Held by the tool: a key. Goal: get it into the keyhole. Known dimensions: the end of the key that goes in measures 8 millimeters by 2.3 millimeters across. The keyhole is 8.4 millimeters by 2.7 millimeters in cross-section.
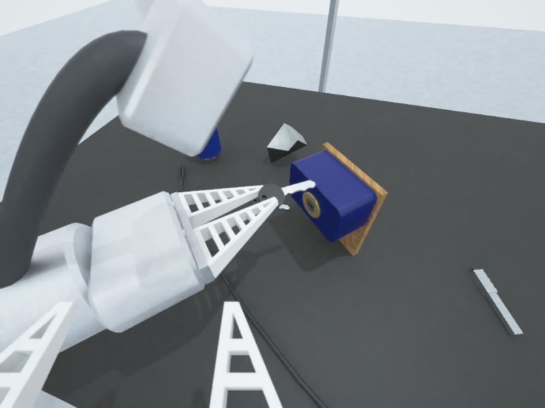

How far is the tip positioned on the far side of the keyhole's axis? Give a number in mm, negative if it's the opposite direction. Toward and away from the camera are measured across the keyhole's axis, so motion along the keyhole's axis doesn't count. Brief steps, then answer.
Tip at (314, 184), keyhole at (310, 205)
Gap along the axis ≈ 0.3 mm
Pushed straight in, it lands at (314, 183)
Its miss has a component of 13.0 px to the near side
Scale that way ≈ 0.53 px/mm
Offset = 13.0 / 0.53 = 24.5 mm
Final answer: -24.5
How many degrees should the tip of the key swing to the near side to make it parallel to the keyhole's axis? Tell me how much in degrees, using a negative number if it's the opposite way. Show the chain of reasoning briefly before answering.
Tip at (314, 184)
30 mm back along its center line: (281, 193)
If it were straight, that would be at (283, 197)
The difference has a component of 0.4 px to the far side
At about 0.46 px/mm, that's 0.4 / 0.46 = 0.9 mm
Its rear end leans asin(0.9 / 30) = 2° that way, so its tip points to the near side
Final answer: -2
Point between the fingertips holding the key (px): (270, 194)
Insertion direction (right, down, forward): [0.87, -0.38, 0.32]
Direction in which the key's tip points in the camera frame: [0.92, -0.27, 0.28]
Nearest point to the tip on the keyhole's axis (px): (310, 205)
